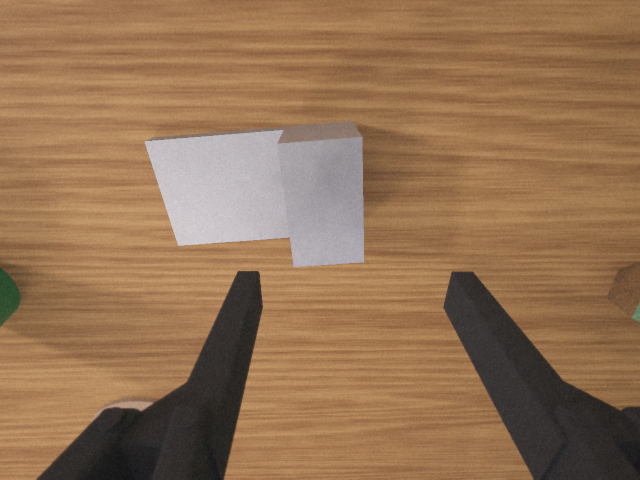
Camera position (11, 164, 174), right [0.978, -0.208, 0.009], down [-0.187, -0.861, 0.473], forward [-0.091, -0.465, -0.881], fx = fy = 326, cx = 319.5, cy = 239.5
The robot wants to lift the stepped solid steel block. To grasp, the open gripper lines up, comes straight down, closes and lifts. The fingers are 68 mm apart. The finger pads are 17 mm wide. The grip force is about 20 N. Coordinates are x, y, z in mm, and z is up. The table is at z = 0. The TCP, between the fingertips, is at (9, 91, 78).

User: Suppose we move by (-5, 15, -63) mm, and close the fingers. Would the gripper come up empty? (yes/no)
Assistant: no

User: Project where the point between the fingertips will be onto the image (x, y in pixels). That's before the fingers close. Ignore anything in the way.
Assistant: (328, 195)

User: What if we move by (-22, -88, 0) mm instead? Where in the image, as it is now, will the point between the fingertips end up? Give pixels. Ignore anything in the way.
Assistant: (339, 437)

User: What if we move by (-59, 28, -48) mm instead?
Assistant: (211, 203)

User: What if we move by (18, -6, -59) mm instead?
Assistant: (377, 225)

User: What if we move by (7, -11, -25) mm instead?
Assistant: (368, 273)

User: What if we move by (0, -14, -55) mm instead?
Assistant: (348, 248)

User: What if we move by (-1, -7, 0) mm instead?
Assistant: (354, 305)

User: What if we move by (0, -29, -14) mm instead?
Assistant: (361, 322)

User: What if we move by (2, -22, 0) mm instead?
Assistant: (369, 333)
